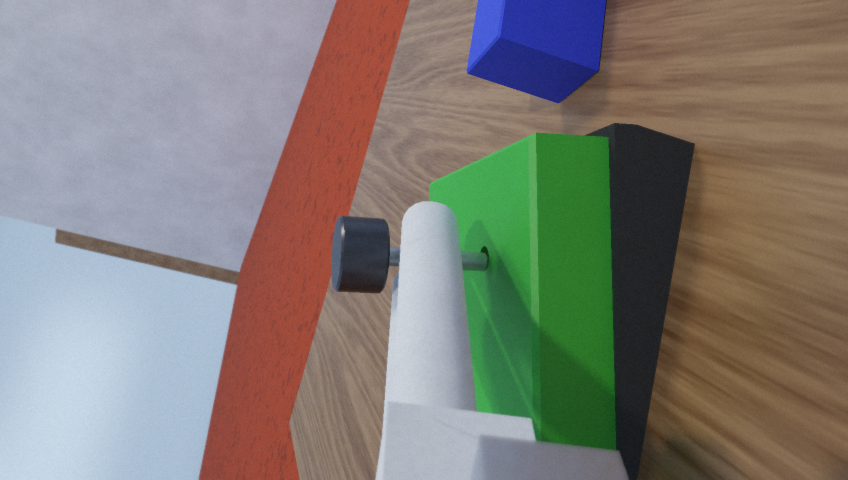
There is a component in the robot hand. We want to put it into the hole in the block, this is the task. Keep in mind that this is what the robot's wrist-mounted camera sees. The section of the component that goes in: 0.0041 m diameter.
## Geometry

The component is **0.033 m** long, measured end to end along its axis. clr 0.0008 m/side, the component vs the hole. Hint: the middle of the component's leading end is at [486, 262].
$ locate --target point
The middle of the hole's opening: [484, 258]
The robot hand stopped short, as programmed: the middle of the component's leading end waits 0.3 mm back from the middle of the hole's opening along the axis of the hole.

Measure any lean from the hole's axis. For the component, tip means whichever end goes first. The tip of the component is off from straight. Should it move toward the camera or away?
away
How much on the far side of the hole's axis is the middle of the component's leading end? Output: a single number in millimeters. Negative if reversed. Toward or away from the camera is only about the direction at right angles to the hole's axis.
-2.2
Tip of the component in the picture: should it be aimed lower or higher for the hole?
higher
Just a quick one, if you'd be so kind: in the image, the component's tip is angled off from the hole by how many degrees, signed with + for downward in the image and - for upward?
+3°
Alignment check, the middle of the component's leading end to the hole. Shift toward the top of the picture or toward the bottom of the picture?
Up
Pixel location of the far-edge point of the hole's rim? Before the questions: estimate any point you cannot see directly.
[479, 258]
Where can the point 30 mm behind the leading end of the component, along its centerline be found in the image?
[351, 254]
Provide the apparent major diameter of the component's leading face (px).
13 px
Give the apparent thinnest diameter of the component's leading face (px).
4 px
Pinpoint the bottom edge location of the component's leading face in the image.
[486, 268]
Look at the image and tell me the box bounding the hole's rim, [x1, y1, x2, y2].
[479, 245, 488, 271]
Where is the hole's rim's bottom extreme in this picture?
[484, 271]
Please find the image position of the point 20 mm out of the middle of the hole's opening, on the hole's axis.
[397, 257]
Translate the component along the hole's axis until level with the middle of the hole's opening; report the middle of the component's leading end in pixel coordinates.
[487, 262]
